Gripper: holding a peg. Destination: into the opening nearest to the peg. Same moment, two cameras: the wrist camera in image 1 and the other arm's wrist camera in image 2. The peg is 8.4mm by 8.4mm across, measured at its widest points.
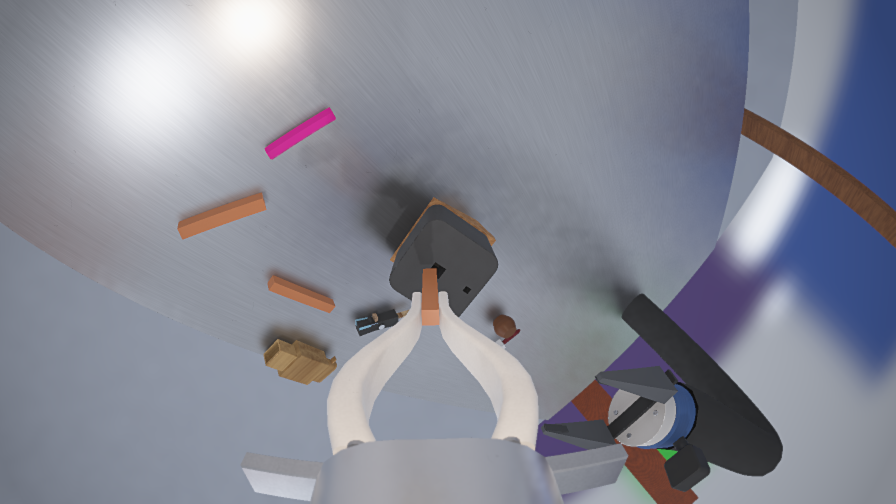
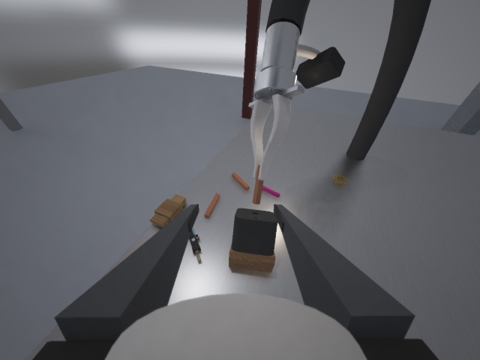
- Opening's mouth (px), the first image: (436, 270)
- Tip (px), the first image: (429, 274)
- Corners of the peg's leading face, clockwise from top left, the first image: (422, 268), (436, 268), (436, 281), (423, 281)
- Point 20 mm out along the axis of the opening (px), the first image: (436, 282)
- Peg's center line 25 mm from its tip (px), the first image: (429, 290)
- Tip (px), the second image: (256, 203)
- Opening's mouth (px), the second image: (255, 213)
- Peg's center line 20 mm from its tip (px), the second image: (258, 190)
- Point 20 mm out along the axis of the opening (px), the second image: (256, 200)
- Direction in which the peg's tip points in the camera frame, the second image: [-0.15, 0.98, 0.12]
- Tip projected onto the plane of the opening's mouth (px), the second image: (254, 212)
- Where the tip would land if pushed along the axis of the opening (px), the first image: (430, 266)

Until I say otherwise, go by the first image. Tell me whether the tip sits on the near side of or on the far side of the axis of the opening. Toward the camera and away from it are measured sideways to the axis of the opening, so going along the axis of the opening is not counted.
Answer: Near side

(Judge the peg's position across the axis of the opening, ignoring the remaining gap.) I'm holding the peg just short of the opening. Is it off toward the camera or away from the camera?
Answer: It's off toward the camera.

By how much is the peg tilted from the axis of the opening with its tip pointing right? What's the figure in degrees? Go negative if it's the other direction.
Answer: -1.4

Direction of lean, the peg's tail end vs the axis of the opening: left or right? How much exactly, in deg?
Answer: Right, 1.4 degrees

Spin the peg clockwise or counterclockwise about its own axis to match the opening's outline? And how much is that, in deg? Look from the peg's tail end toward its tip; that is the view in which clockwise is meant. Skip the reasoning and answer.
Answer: Clockwise, 35.3 degrees

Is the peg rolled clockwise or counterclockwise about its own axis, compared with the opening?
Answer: Counterclockwise

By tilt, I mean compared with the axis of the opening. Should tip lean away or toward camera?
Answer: toward

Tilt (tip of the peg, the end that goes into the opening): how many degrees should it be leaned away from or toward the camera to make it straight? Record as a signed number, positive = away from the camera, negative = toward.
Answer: -2.1°
